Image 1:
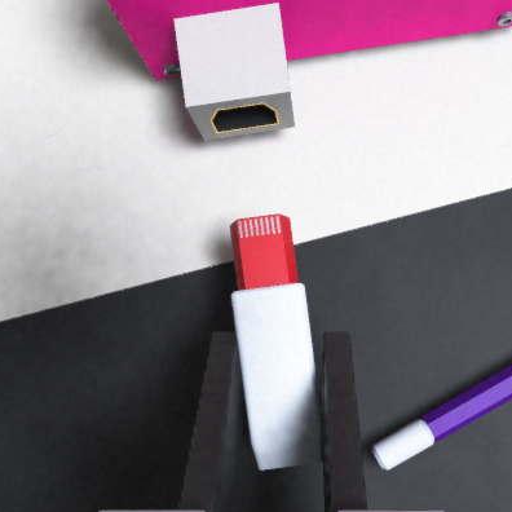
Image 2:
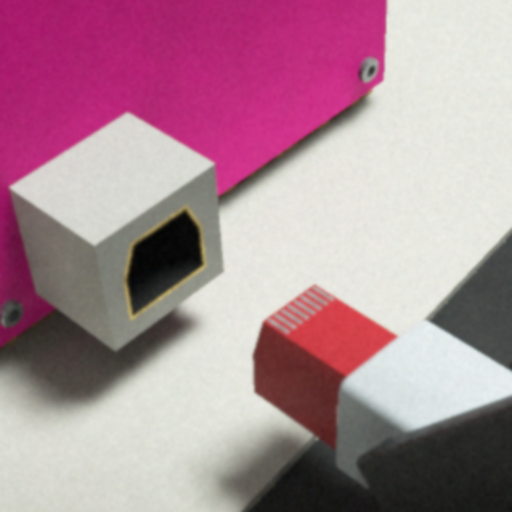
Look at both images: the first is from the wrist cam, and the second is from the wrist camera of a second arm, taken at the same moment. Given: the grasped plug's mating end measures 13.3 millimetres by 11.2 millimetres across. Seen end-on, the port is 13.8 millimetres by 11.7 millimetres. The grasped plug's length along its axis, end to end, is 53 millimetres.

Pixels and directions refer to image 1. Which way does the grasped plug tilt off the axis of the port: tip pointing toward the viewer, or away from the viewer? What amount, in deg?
0°
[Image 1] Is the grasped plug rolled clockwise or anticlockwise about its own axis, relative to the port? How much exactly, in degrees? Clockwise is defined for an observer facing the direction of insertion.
2° clockwise
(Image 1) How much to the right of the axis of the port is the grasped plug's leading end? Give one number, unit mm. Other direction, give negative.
0
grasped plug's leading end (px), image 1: (260, 222)
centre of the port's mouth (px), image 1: (244, 117)
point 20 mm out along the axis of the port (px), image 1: (256, 209)
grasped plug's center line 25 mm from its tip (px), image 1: (274, 335)
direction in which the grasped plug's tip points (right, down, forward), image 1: [-0.13, -0.99, -0.04]
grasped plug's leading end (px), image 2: (287, 333)
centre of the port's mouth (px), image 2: (164, 259)
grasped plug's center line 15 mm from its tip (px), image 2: (376, 392)
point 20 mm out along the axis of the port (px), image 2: (268, 328)
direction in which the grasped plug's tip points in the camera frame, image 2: [-0.69, -0.54, 0.48]
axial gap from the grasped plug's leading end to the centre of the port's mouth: 23 mm
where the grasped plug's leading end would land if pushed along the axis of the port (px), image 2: (166, 254)
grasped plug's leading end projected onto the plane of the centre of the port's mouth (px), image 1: (246, 116)
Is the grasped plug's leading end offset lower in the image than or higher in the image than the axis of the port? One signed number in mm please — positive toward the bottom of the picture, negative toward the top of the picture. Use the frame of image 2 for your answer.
-1
